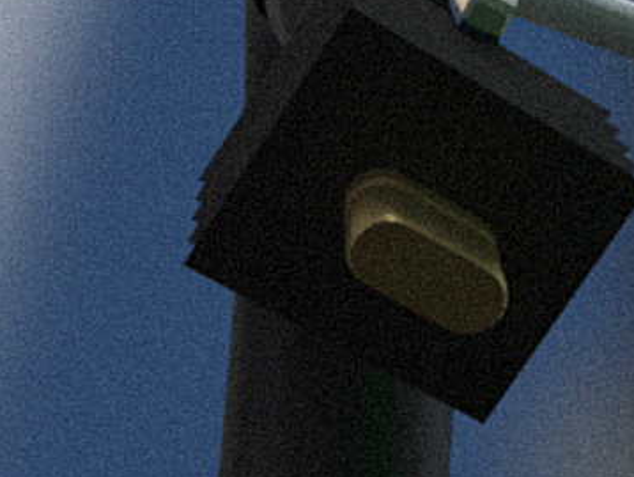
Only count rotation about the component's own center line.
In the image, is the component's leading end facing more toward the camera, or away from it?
toward
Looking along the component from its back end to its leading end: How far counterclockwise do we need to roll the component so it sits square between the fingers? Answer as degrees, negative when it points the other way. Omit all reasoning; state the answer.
-6.6
